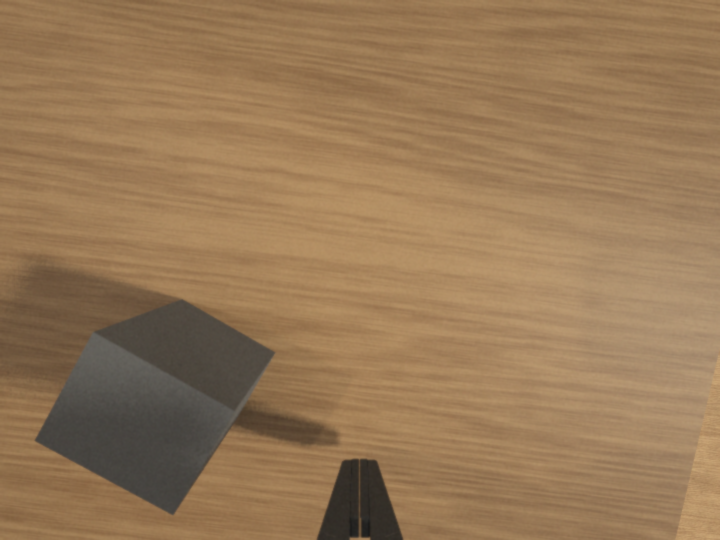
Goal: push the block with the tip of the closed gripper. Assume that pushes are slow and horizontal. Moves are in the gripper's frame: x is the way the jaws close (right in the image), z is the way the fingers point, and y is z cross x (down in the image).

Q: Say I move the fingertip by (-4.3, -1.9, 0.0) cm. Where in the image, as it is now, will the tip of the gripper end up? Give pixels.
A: (218, 408)

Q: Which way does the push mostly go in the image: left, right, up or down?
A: left

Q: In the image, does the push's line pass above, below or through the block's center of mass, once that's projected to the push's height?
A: Below it

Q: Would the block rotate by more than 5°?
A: Yes.

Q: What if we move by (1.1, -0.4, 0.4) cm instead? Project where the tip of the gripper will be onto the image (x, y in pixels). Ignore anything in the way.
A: (393, 446)

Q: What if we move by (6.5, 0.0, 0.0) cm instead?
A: (570, 465)
